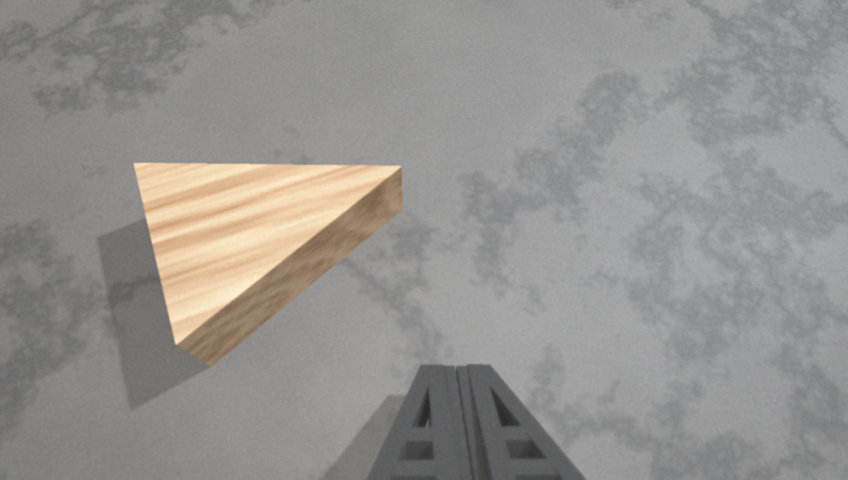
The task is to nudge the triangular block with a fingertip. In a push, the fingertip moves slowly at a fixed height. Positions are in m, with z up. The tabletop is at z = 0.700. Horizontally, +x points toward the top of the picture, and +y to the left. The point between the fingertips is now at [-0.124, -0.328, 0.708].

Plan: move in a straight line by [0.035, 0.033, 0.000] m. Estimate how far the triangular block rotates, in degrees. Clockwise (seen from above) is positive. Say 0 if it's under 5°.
-28
